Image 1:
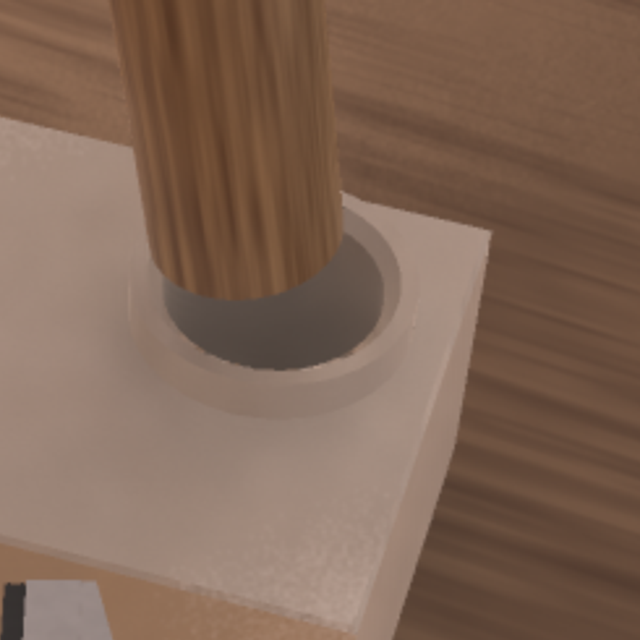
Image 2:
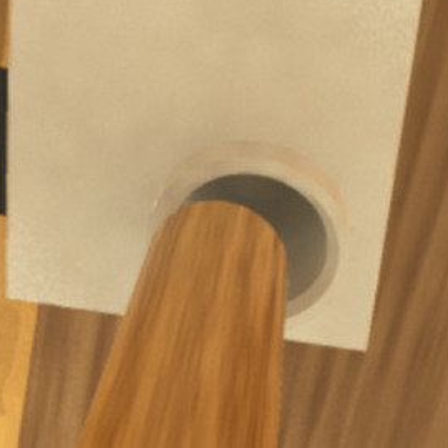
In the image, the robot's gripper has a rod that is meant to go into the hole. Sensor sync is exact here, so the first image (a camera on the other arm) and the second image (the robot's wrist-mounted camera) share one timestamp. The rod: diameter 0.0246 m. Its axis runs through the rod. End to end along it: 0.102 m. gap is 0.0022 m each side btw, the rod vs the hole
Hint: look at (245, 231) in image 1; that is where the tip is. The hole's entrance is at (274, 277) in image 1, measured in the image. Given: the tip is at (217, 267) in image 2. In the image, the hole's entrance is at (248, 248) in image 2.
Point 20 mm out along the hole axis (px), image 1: (283, 160)
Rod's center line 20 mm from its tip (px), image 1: (230, 105)
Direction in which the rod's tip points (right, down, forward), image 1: [0.12, 0.61, 0.78]
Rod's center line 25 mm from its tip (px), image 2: (201, 341)
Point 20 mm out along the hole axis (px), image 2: (239, 316)
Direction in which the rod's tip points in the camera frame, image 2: [0.14, -0.20, 0.97]
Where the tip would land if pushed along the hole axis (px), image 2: (223, 230)
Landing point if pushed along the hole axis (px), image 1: (241, 297)

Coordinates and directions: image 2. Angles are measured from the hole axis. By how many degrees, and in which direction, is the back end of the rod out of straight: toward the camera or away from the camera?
8°, toward the camera

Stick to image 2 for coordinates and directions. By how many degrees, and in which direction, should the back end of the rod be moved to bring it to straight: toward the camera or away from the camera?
8°, away from the camera

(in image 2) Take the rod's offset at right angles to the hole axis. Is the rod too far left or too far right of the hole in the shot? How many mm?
Left, 4.9 mm

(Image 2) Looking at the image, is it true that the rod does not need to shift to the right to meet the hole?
No

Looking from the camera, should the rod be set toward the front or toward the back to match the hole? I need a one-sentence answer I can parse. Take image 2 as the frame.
It should be set toward the back.

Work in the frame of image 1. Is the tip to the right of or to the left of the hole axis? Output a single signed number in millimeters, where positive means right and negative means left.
-4.0

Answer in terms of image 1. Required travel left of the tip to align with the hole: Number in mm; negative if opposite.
-4.0

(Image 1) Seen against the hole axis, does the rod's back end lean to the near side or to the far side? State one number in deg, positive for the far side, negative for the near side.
2

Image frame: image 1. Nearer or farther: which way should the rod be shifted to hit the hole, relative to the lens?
Farther
